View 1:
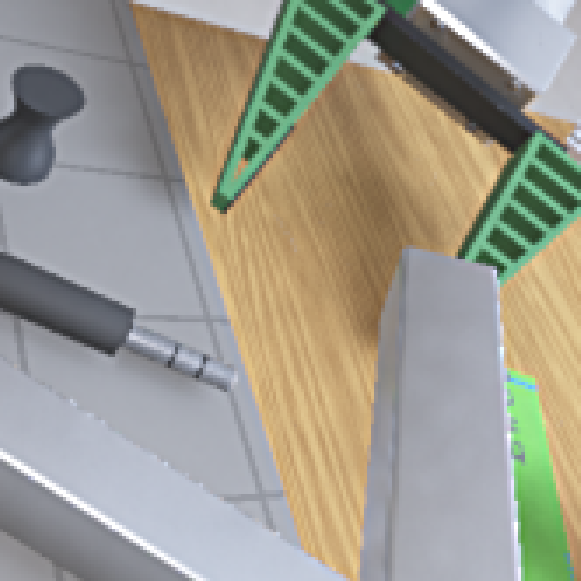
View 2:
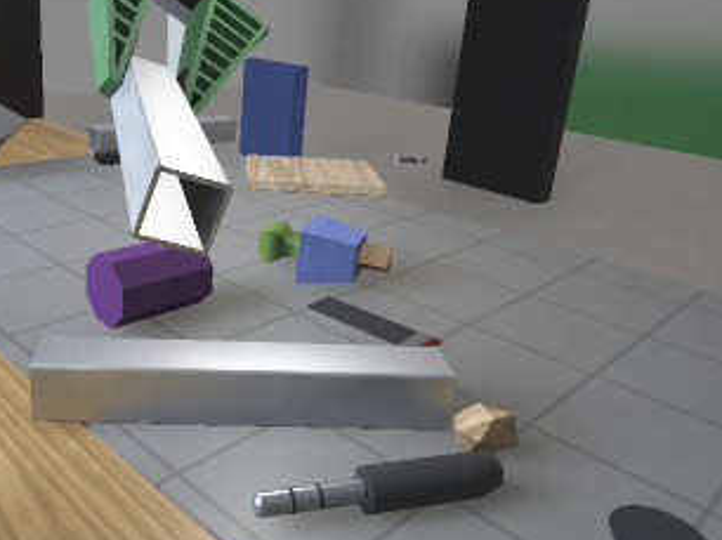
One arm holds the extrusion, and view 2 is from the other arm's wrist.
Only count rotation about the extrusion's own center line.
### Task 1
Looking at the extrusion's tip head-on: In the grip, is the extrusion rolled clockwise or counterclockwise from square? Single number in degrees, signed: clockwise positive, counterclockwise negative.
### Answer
-16
